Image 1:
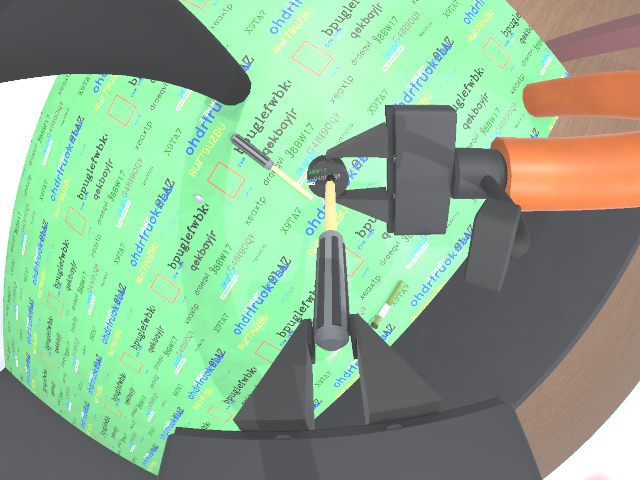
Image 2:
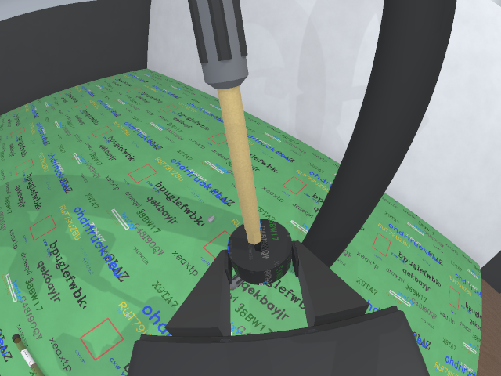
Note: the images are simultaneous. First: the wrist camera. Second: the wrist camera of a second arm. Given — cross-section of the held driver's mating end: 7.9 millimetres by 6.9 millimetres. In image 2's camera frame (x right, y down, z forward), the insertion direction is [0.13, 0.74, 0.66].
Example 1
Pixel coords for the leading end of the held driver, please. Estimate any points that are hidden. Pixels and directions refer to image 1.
x=330, y=184
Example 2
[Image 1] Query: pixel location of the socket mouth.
x=330, y=178
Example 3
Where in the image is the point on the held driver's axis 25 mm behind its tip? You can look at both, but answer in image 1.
x=330, y=197
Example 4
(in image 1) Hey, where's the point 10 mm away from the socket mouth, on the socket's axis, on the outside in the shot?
x=331, y=183
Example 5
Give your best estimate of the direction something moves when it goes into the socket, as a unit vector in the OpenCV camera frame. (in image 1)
[-0.03, -0.58, 0.81]
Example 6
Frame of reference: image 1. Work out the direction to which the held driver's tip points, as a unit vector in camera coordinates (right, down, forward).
[0.04, -0.59, 0.81]
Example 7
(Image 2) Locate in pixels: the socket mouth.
x=260, y=245
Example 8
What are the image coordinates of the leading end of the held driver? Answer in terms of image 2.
x=254, y=239
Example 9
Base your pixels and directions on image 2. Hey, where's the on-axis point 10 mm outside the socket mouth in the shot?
x=259, y=234
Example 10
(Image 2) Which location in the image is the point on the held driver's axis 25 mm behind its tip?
x=248, y=203
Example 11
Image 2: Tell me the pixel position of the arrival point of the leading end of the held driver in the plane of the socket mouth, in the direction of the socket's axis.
x=255, y=245
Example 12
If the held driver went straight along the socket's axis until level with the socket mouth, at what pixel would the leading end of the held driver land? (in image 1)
x=329, y=181
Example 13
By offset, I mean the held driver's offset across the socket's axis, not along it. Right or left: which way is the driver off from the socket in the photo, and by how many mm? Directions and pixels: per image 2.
Left, 3 mm
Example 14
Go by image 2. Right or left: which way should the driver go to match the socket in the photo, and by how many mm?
Right, 3 mm
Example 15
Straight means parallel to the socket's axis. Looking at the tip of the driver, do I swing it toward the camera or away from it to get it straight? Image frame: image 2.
Away
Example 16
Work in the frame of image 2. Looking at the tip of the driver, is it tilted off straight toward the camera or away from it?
Toward
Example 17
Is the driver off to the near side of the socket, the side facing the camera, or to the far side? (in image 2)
far
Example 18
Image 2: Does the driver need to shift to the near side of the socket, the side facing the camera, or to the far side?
near
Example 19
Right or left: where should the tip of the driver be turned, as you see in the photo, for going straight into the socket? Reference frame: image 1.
left
